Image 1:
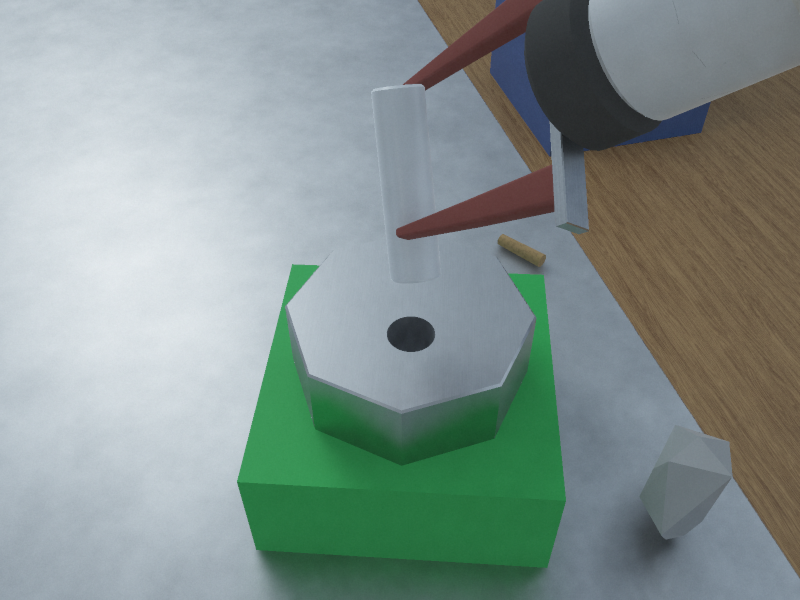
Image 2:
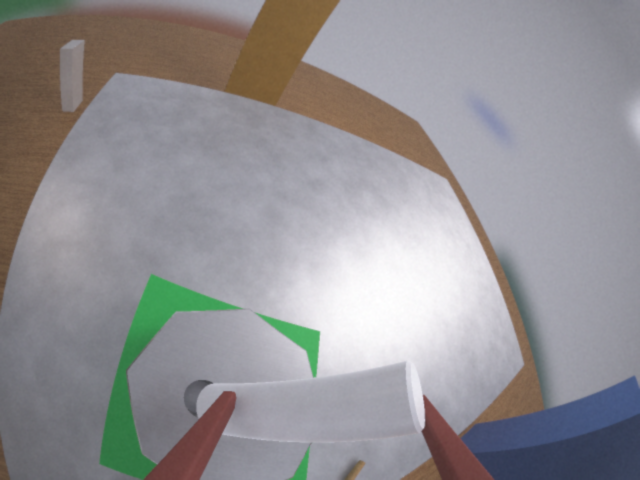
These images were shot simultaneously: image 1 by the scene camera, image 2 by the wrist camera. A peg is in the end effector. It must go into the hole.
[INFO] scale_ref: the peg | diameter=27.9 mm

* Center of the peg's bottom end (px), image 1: (415, 278)
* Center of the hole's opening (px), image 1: (410, 333)
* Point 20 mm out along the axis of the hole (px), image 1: (411, 309)
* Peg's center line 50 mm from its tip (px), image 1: (407, 186)
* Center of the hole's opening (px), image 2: (204, 399)
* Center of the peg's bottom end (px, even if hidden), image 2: (215, 408)
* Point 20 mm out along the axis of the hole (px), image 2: (207, 401)
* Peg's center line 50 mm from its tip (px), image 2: (294, 411)
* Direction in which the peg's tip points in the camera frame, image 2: [-0.88, 0.33, 0.33]
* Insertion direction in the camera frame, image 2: [-0.50, 0.50, 0.70]
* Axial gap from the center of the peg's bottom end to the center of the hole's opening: 42.2 mm
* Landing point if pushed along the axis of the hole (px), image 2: (206, 403)
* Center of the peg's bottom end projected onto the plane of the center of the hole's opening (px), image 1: (415, 331)

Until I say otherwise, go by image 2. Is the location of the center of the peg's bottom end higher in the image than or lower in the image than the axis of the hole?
Lower

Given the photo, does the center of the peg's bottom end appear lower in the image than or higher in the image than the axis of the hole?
Lower

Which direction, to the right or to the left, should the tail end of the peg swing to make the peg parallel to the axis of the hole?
Left

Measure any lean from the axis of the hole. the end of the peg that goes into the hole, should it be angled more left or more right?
right
